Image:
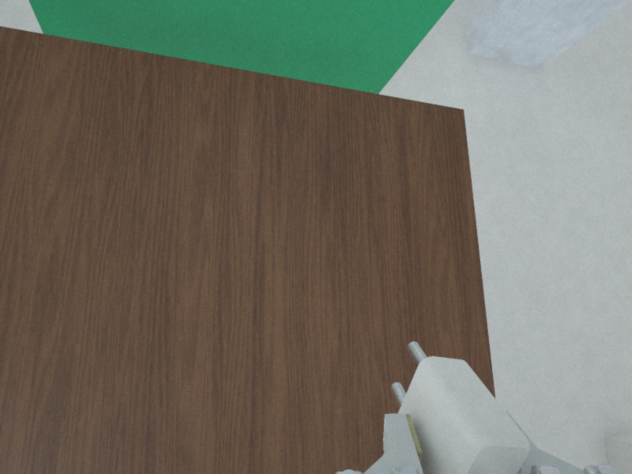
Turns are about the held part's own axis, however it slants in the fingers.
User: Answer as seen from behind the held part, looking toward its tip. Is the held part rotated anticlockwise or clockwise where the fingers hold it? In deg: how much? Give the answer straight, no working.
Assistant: Clockwise, 16.1°
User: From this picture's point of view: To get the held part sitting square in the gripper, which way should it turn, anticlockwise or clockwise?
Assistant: Anticlockwise
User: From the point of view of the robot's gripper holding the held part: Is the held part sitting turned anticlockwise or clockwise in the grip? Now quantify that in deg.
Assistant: Clockwise, 16.1°
